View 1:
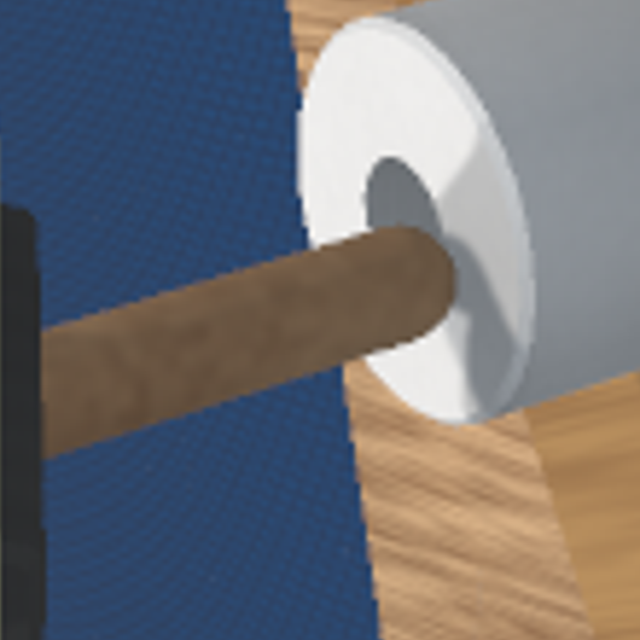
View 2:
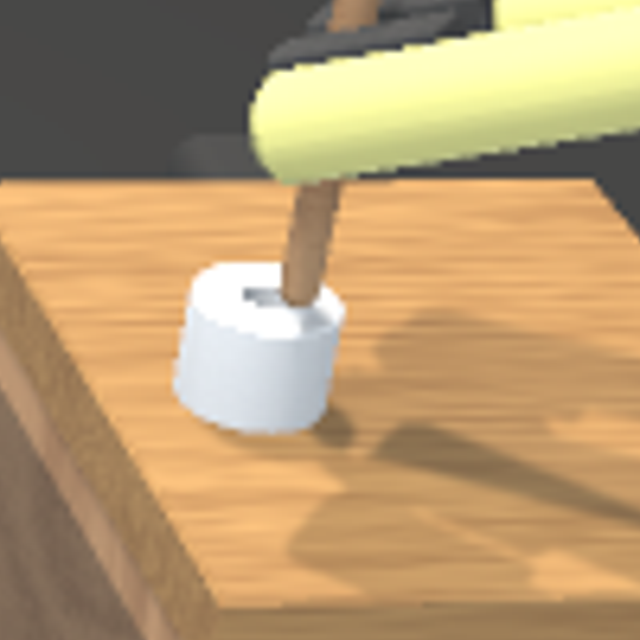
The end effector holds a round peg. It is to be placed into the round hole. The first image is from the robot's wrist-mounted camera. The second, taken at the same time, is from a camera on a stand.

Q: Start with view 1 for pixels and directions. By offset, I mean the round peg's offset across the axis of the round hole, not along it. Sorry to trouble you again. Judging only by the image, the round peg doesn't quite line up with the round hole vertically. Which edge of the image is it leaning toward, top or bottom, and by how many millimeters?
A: Bottom, 2.1 mm

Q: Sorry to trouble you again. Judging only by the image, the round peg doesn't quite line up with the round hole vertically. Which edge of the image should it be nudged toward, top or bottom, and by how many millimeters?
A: Top, 2.1 mm

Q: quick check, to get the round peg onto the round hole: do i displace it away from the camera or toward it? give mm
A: away from the camera, 2.5 mm

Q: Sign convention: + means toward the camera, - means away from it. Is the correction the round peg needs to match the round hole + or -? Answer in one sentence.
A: The correction is -.
